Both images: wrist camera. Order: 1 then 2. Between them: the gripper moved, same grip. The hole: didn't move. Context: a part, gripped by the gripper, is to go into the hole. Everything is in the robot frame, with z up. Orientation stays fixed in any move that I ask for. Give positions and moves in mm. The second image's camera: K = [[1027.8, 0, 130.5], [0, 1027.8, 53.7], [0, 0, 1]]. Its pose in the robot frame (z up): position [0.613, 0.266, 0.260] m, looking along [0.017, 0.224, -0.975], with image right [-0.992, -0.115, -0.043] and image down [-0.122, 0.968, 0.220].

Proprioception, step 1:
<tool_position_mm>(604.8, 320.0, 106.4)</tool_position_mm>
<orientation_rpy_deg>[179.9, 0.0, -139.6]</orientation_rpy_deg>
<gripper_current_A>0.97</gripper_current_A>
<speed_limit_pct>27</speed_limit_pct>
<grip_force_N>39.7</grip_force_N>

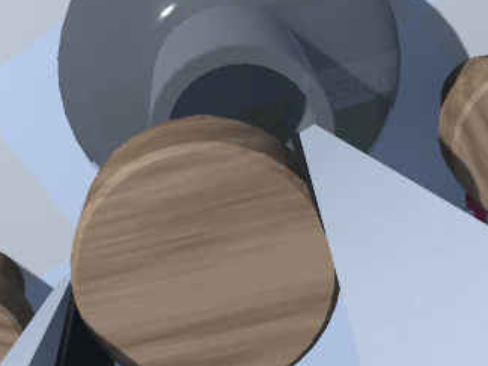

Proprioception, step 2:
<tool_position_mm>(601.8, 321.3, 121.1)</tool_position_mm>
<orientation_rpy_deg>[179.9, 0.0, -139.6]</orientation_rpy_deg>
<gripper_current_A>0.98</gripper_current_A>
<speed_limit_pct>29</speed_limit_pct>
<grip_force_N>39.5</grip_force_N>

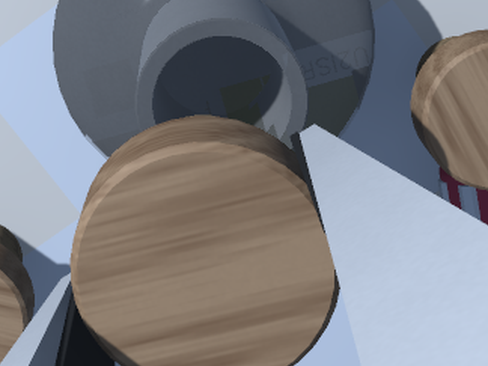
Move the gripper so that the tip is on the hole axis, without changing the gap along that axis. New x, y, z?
(598.6, 314.8, 121.1)
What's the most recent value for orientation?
[179.9, 0.0, -139.6]
